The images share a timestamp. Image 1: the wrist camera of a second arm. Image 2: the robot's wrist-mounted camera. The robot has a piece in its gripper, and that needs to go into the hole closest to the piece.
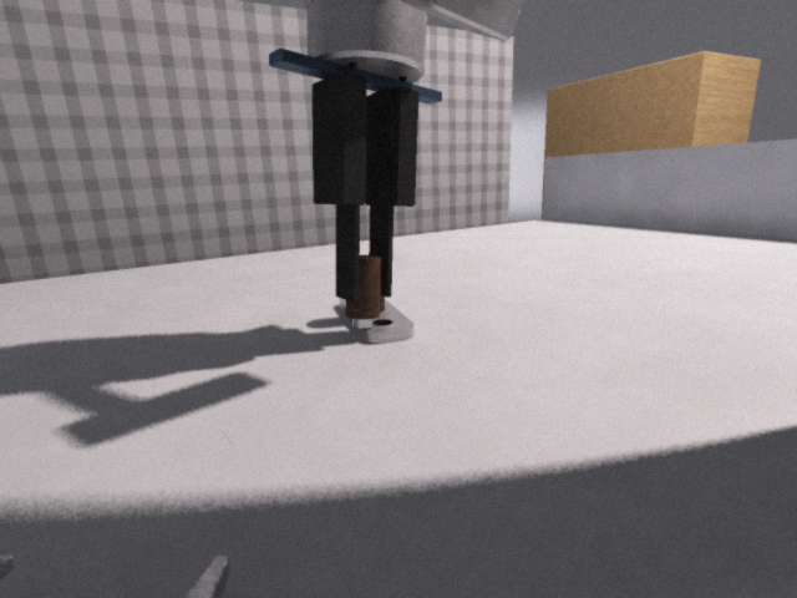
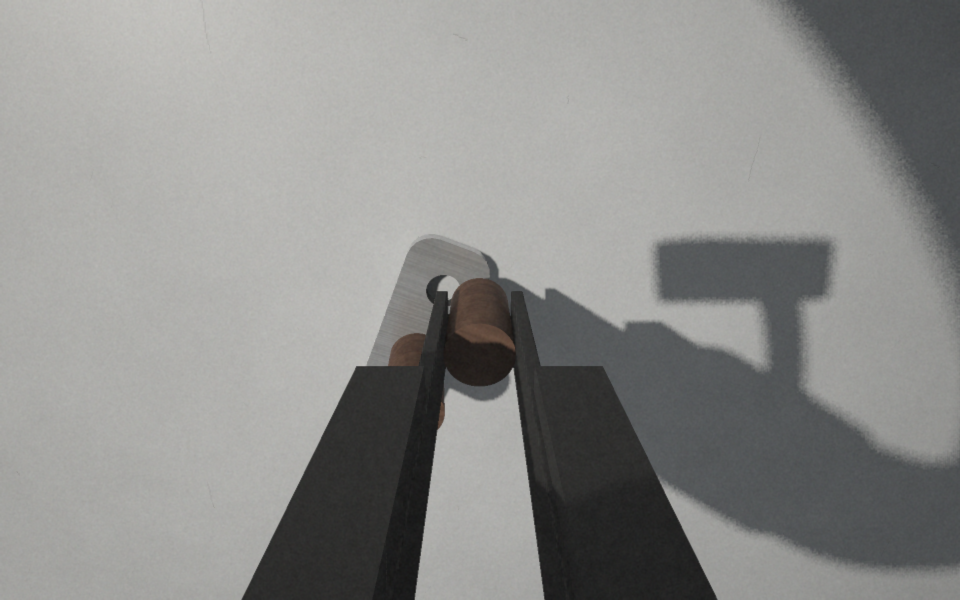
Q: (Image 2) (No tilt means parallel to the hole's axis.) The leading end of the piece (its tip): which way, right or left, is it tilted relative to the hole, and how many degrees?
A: Right, 5°

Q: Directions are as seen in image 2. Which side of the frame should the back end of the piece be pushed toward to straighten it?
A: Right

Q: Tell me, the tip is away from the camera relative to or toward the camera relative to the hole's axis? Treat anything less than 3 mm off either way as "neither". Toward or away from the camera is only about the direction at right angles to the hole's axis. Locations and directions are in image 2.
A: away

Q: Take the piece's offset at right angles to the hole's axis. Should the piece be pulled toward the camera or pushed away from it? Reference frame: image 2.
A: pulled

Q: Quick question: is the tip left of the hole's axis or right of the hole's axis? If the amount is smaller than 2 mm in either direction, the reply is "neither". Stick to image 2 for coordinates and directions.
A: right

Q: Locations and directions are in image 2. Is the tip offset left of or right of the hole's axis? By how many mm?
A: right, 13.1 mm
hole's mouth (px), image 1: (382, 322)
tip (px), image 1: (362, 325)
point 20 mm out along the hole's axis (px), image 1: (381, 291)
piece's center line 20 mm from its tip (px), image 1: (363, 293)
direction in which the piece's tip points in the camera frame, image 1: [-0.03, 0.98, 0.21]
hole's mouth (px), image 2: (443, 291)
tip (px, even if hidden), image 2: (479, 297)
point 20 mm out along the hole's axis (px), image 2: (444, 313)
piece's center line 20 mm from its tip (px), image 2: (479, 321)
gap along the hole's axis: 0.7 mm
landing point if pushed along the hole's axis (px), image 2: (479, 296)
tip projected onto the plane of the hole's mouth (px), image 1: (362, 326)

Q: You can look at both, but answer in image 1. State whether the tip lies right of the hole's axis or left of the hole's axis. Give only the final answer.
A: left

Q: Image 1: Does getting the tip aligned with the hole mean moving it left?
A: no
